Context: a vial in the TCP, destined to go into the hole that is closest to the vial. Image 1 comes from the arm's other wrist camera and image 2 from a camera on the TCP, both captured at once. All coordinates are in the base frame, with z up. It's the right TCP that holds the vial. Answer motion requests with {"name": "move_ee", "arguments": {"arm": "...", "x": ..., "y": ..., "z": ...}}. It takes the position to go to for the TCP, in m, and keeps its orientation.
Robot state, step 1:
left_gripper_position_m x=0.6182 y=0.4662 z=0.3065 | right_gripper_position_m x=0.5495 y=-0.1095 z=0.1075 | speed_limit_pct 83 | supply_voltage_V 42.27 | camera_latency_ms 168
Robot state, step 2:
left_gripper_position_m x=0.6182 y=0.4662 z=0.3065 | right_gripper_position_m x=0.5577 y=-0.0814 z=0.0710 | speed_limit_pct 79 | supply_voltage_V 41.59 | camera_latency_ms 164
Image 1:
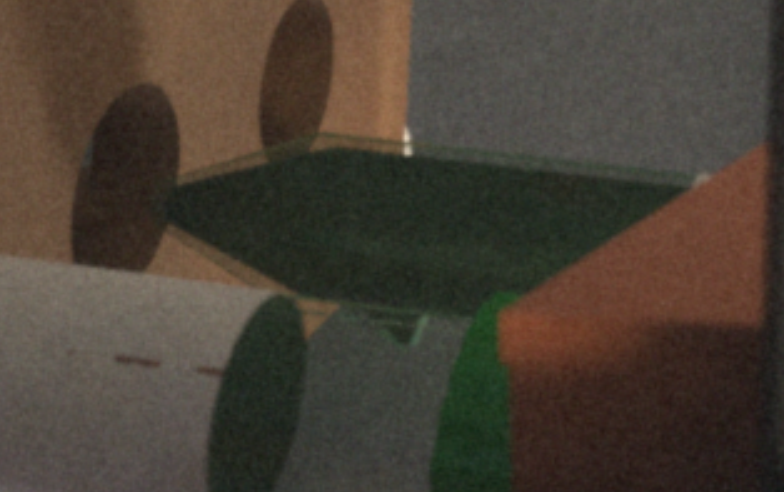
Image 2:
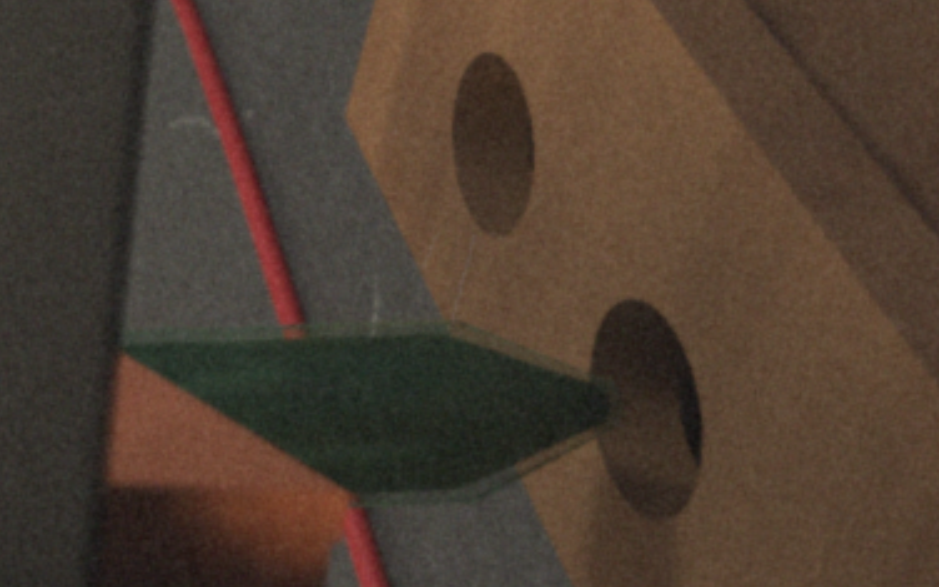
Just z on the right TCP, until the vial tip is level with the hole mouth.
{"name": "move_ee", "arguments": {"arm": "right", "x": 0.5577, "y": -0.0814, "z": 0.0690}}
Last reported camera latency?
164 ms
